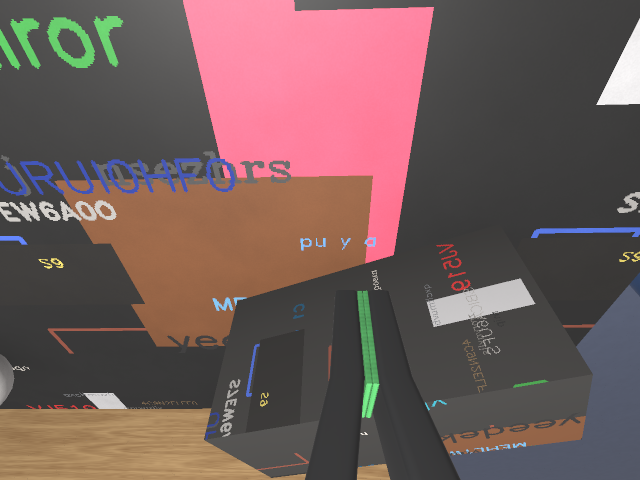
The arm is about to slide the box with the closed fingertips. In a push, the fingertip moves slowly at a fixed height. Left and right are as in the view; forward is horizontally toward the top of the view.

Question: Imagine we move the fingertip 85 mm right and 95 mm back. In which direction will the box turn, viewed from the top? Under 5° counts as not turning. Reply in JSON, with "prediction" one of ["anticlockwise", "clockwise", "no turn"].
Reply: {"prediction": "clockwise"}
